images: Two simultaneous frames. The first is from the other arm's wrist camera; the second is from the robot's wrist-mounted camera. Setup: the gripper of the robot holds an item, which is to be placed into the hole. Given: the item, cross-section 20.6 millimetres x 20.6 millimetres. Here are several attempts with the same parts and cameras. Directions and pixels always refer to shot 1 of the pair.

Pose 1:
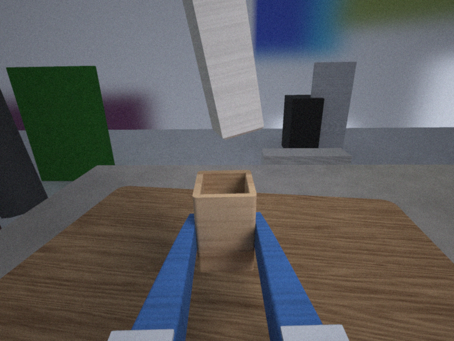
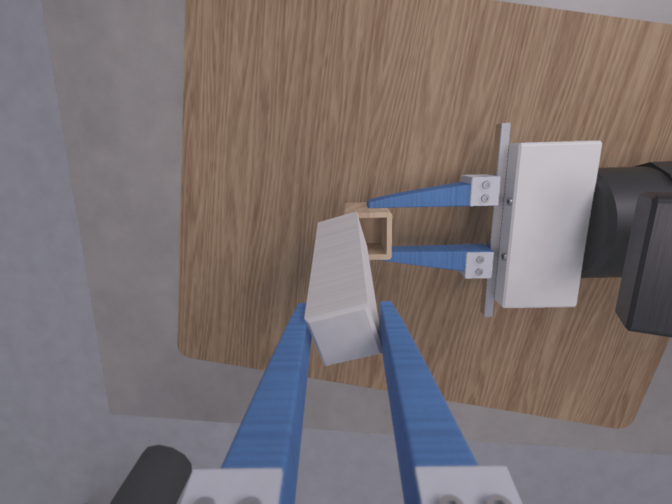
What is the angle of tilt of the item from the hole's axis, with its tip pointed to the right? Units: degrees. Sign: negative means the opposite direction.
11
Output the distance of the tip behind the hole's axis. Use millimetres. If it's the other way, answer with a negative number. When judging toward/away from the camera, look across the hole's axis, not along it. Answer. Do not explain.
14
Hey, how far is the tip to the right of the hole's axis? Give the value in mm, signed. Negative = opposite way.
7
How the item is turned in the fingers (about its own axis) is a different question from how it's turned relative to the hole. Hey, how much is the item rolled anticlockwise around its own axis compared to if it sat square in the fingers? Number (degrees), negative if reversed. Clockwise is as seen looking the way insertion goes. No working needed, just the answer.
15
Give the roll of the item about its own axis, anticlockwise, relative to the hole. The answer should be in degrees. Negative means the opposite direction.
15

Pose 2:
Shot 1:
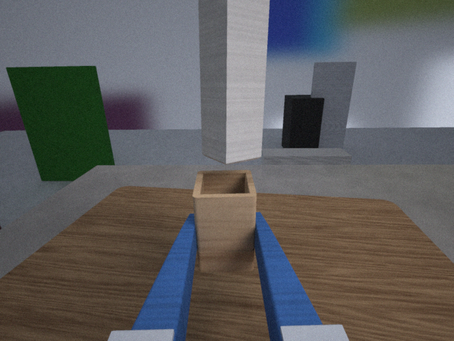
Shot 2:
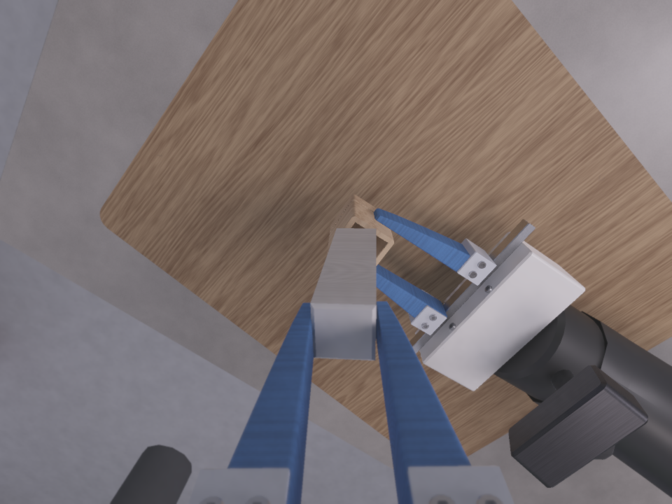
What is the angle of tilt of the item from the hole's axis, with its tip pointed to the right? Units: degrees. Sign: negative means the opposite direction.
-1
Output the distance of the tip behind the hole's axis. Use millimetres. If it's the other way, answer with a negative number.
5
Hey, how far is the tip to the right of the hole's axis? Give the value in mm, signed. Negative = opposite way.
3
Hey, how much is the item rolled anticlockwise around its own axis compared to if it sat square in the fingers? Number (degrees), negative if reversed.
0
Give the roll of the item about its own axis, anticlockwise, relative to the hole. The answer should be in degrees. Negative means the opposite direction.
35

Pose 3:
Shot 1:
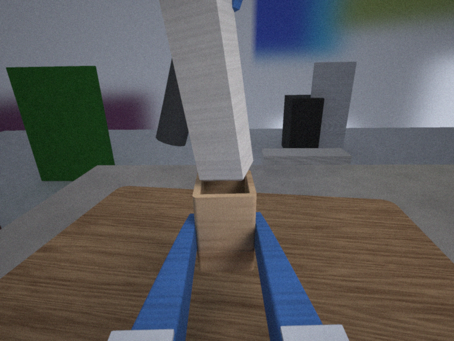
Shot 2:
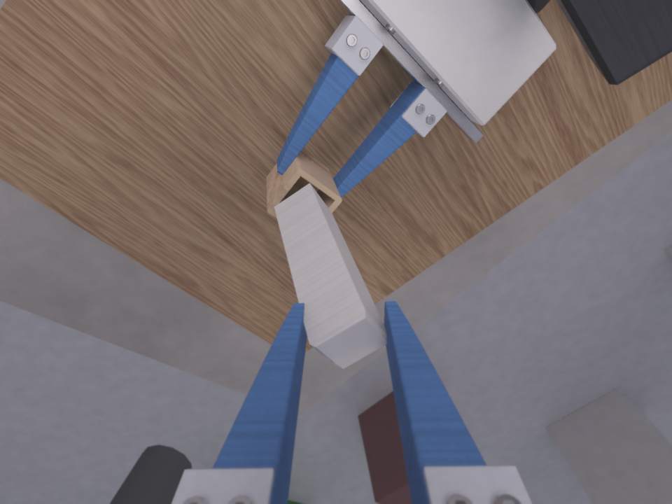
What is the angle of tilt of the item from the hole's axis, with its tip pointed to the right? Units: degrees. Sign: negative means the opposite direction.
8
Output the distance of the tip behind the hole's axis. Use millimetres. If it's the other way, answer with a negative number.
0
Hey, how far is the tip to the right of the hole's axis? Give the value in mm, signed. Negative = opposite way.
2
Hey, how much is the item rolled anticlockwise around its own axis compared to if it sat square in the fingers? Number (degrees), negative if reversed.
28
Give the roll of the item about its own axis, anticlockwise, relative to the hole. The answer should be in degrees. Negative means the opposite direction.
-19

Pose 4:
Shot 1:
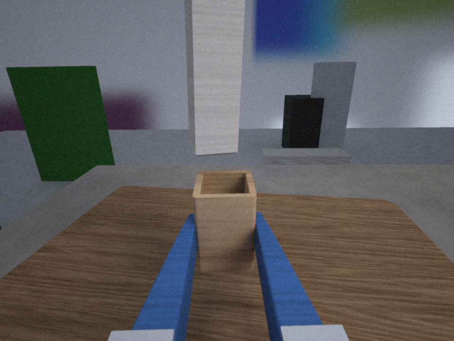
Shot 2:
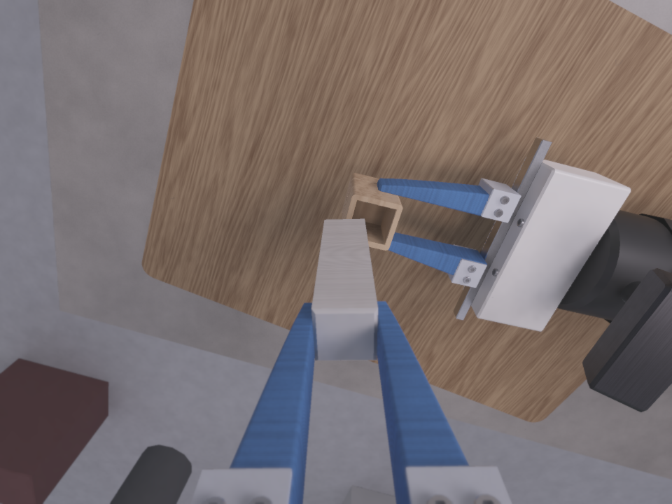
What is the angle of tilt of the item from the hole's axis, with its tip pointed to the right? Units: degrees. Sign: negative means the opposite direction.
-2
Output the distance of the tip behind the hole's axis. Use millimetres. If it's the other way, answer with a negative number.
13
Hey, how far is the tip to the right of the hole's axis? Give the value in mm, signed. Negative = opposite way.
-6
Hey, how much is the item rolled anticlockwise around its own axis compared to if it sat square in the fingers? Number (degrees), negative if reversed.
0
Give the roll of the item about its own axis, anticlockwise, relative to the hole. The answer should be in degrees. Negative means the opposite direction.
15

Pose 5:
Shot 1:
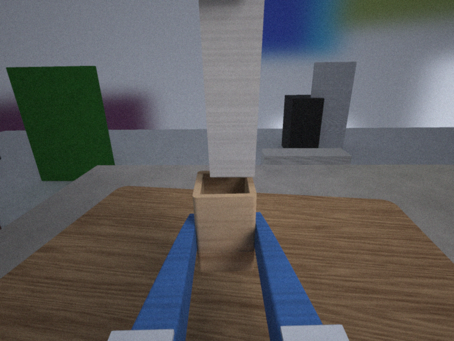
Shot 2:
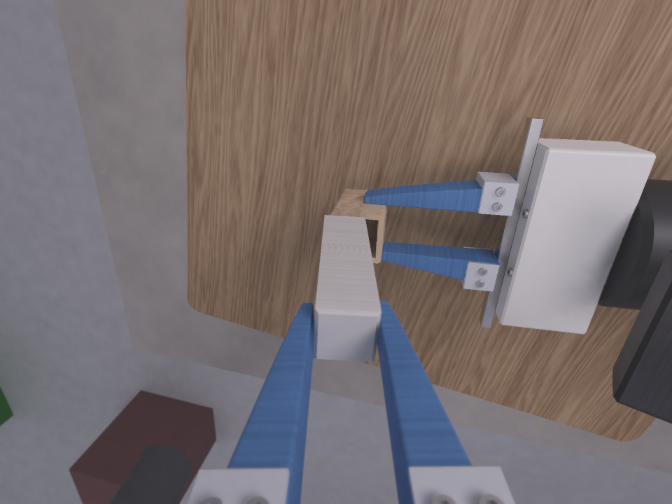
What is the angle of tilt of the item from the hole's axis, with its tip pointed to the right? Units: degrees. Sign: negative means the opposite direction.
0
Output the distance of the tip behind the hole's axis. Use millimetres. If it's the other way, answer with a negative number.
6
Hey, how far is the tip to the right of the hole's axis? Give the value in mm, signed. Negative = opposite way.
4
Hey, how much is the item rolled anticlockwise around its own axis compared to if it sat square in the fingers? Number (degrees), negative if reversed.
-5
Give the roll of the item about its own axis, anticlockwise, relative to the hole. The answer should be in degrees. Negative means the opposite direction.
-2
